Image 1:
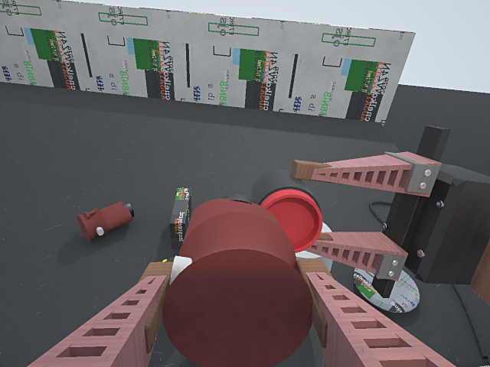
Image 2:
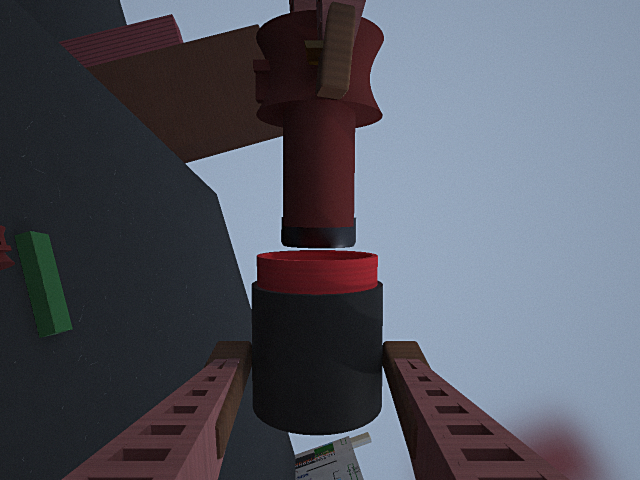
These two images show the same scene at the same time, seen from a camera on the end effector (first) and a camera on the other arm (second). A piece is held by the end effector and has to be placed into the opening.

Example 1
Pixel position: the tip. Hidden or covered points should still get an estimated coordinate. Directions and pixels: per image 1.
(235,217)
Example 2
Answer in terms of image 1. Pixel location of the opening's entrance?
(290,225)
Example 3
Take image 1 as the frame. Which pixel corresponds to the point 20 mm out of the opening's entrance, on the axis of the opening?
(297,244)
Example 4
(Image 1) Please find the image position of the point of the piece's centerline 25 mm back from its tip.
(236,240)
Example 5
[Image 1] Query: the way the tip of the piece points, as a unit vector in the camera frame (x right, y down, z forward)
[-0.04, -0.30, 0.95]
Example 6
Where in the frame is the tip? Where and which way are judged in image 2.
(318,245)
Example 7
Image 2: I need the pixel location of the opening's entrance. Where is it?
(317,254)
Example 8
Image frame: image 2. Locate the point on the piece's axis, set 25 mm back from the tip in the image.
(319,174)
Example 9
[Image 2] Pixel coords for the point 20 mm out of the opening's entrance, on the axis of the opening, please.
(317,184)
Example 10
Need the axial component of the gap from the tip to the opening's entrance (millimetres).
0.7 mm
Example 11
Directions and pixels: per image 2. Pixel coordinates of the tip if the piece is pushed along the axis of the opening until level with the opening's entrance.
(318,247)
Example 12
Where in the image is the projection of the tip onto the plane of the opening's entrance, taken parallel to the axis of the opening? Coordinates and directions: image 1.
(235,216)
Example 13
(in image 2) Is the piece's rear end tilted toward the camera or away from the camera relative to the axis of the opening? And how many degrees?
0 deg
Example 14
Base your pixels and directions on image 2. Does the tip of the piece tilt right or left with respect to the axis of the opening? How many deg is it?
0 deg
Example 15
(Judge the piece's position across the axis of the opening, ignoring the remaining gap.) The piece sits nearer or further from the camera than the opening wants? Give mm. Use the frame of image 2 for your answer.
Further, 28.7 mm.
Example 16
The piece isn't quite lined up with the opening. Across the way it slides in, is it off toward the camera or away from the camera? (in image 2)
away
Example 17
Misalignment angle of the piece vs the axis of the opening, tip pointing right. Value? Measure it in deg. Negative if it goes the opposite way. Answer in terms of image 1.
-1
